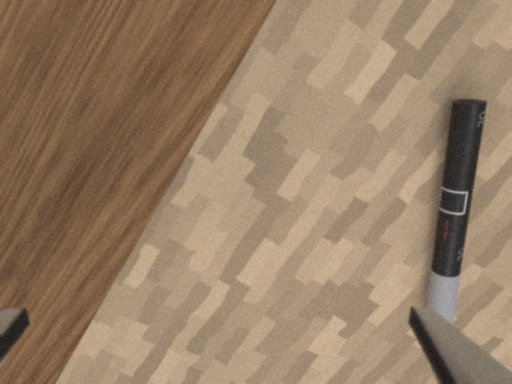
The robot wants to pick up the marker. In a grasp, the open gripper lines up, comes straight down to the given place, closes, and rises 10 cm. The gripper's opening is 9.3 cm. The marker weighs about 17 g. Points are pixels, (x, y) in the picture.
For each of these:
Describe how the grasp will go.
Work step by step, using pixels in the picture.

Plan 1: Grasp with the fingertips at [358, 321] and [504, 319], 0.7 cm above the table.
Way in: clear.
The fingers overlap it by 0.9 cm from their tips.
Width at the pads: 1.5 cm
Once gripped, the pads press on it head-on.
Weight: about 17 g
Center of mass: [451, 225], 6.9 cm horizontally from the middle of where it's gripped
The pads can hold that.
Answer: It's held firmly, and lifts cleanly.
